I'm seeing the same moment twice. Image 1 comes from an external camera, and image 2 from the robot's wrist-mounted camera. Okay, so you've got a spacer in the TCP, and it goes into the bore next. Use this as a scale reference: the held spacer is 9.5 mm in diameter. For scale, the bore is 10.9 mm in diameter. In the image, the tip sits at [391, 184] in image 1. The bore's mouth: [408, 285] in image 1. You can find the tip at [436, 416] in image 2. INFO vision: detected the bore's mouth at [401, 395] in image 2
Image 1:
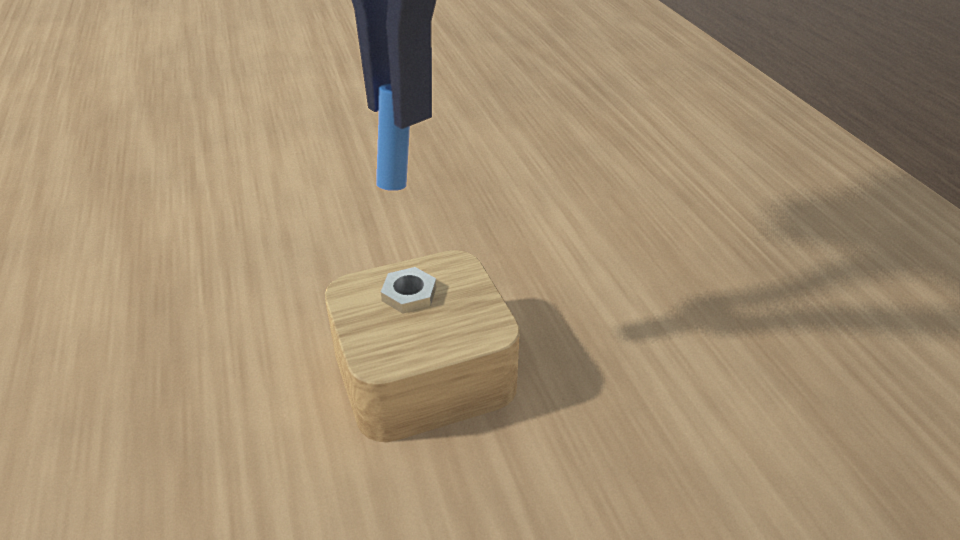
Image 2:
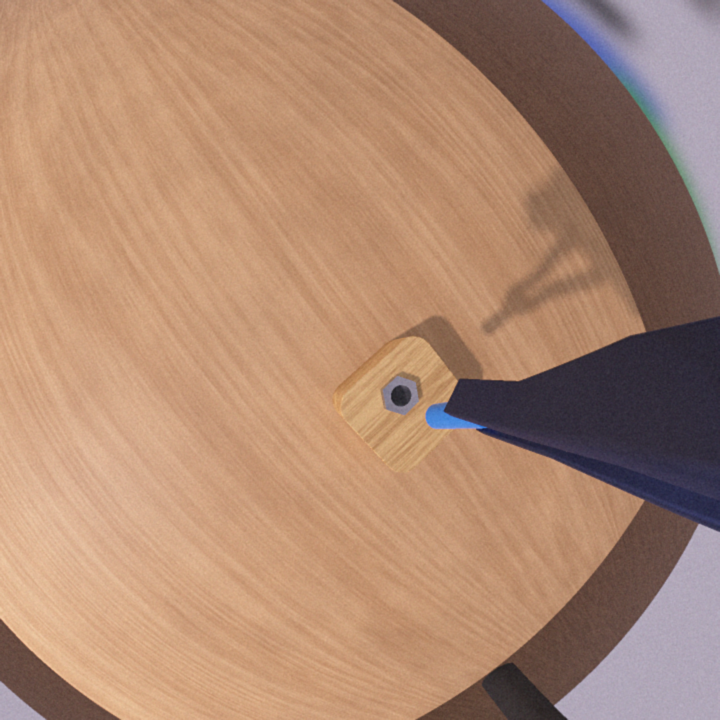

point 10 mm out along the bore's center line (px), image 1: [406, 263]
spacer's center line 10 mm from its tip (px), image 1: [392, 154]
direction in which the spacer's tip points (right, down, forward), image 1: [-0.10, 0.86, 0.50]
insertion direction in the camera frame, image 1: [0.00, 0.77, 0.64]
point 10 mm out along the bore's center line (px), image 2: [408, 397]
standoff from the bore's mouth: 44 mm
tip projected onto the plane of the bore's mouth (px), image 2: [398, 402]
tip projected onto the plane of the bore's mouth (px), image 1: [400, 289]

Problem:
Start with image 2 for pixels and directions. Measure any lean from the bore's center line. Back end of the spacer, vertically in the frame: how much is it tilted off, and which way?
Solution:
11°, up

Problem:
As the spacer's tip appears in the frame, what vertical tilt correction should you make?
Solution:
Tip tilted up

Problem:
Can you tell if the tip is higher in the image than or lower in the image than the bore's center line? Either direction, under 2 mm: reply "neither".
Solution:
lower

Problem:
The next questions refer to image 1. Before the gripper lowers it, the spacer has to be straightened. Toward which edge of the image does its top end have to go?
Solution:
Left
